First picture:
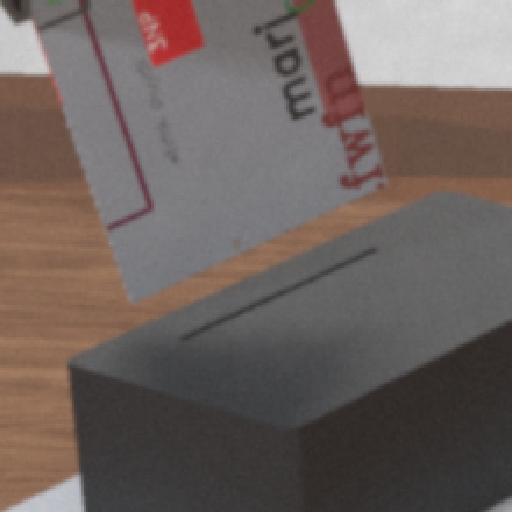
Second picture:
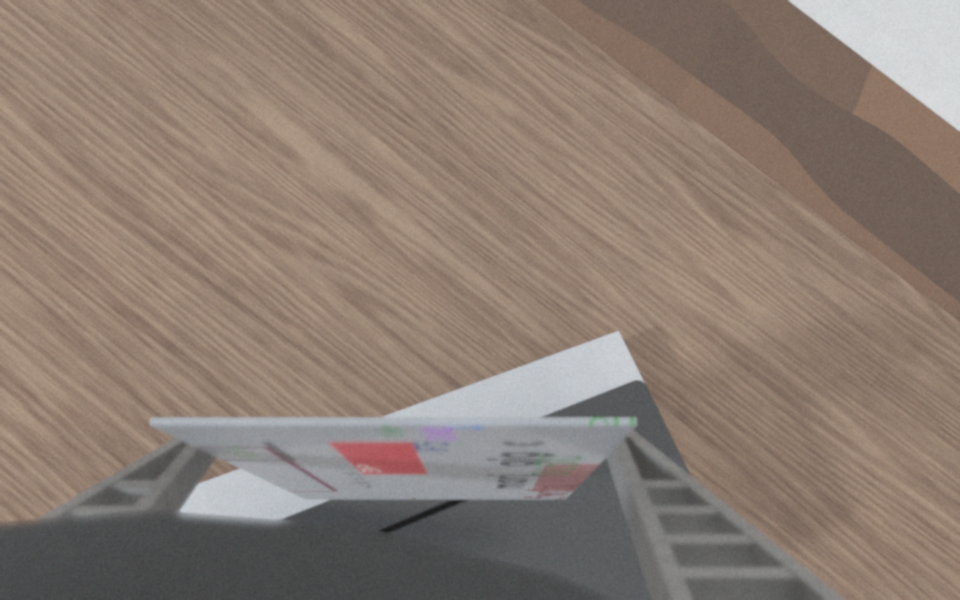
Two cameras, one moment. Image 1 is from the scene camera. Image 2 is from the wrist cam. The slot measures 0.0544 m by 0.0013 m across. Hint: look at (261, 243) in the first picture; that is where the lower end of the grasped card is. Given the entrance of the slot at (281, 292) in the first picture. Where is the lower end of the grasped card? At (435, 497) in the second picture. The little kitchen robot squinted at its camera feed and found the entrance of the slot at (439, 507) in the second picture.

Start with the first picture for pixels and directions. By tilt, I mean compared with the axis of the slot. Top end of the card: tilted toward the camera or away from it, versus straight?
Toward
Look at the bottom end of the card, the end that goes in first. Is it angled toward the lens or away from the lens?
away
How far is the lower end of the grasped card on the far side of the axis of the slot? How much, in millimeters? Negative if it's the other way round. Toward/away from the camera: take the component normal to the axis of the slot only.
-0.9
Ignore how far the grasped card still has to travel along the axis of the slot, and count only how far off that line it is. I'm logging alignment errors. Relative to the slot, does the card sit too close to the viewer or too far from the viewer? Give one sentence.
It sits too close to the viewer.
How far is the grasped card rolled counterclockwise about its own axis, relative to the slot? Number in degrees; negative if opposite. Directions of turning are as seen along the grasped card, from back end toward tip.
-23.6
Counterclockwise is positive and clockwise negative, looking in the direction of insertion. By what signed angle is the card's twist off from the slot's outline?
-23.6°
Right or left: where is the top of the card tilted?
left
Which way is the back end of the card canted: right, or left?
It's canted left.
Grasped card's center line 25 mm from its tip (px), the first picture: (224, 128)
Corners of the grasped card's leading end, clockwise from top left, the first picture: (137, 299), (379, 186), (381, 188), (139, 301)
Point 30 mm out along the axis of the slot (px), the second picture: (471, 480)
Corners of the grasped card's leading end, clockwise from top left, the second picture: (311, 495), (558, 495), (558, 499), (311, 499)
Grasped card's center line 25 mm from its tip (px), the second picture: (427, 483)
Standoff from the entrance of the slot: 10.5 mm
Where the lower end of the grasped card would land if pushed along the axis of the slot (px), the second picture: (425, 505)
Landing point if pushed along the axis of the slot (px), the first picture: (265, 295)
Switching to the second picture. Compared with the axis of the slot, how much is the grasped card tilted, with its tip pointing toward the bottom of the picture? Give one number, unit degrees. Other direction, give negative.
-5.0
